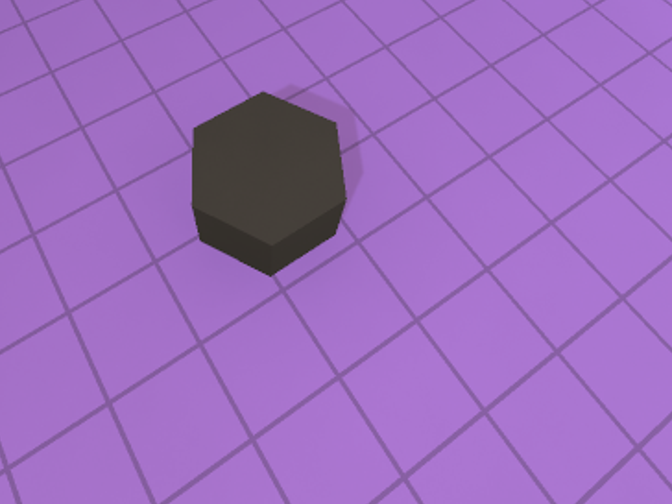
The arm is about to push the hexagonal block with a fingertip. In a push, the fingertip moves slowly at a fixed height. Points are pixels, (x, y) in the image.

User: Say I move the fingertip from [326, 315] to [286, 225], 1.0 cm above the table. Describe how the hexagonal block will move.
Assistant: It slides along with almost no turn.

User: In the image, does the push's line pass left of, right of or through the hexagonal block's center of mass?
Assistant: Through it
